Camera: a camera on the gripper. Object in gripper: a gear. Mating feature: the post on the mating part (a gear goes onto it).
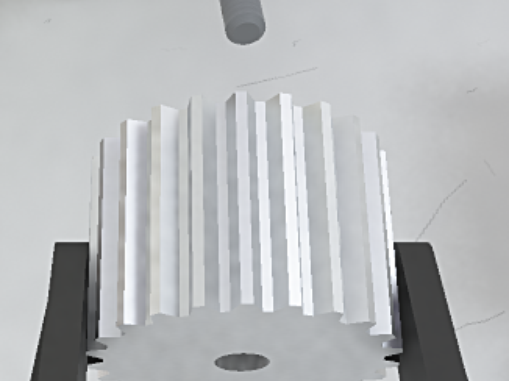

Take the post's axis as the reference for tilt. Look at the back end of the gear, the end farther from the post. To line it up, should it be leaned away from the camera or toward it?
Toward it
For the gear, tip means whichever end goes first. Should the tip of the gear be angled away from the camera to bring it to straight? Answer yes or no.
yes
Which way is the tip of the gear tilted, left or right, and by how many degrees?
Right, 8 degrees
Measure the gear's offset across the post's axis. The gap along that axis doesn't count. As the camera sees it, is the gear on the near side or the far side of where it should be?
the far side
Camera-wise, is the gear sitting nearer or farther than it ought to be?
farther
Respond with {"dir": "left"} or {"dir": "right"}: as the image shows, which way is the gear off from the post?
{"dir": "left"}
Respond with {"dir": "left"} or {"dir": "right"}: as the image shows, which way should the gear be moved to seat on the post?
{"dir": "right"}
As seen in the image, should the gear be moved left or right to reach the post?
Right
